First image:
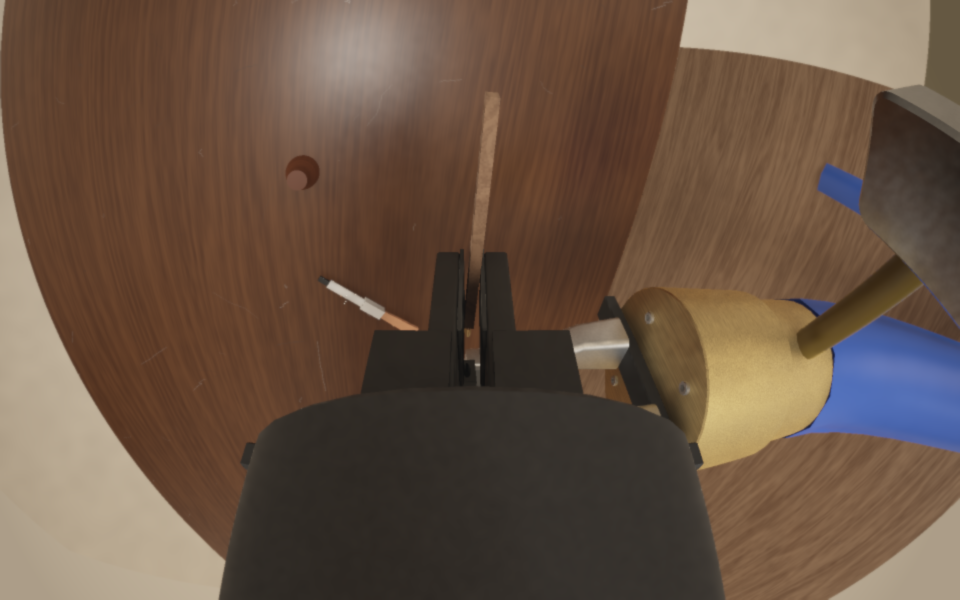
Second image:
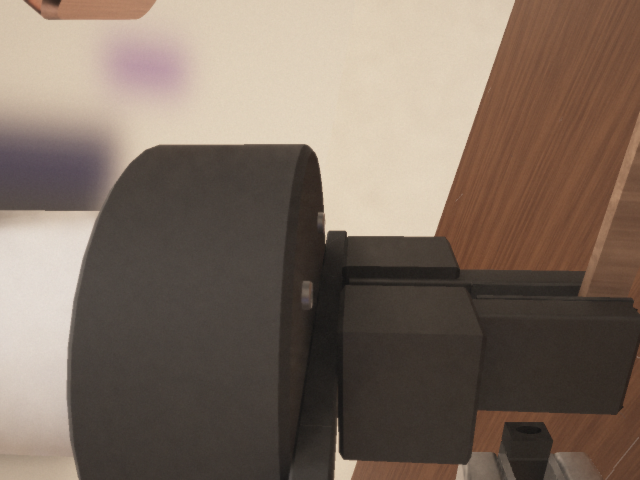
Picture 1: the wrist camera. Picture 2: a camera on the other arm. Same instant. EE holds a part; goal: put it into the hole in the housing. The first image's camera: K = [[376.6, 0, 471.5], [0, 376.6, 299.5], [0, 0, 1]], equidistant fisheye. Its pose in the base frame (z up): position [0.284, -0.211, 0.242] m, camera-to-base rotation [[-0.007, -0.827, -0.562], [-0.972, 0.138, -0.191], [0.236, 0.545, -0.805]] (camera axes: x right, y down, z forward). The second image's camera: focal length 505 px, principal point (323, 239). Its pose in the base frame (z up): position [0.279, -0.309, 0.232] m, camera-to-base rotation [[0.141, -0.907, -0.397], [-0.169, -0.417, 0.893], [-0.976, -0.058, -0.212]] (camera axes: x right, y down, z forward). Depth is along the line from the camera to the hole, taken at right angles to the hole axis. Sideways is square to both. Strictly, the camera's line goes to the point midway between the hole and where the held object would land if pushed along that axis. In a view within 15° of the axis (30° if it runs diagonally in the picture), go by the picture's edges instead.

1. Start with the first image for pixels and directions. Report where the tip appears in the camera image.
(467, 331)
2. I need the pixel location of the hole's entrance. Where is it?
(466, 370)
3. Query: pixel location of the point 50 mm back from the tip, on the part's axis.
(483, 180)
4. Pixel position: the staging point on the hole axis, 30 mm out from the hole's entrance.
(468, 302)
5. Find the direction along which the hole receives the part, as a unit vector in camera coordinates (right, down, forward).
[-0.03, 0.74, 0.67]
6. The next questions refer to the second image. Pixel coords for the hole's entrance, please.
(528, 429)
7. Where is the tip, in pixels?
(567, 392)
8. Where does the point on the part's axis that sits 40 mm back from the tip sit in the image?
(623, 237)
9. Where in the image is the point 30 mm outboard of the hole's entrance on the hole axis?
(553, 324)
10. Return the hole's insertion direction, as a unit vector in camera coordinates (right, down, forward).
[0.00, 0.91, 0.42]
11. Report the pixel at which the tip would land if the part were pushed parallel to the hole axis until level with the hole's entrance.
(556, 431)
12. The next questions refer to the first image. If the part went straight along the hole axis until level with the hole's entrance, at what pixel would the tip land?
(467, 355)
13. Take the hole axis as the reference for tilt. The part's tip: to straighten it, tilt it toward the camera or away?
Away, by 2°.
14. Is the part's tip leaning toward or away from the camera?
It's leaning toward the camera.
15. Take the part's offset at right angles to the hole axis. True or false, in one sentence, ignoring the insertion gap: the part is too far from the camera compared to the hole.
True, it is too far from the camera.
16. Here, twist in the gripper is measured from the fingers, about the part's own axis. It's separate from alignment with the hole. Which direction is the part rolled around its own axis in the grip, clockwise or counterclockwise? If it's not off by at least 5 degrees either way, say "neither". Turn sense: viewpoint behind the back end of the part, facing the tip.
neither
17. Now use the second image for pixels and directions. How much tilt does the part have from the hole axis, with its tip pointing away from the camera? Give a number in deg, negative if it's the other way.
+2
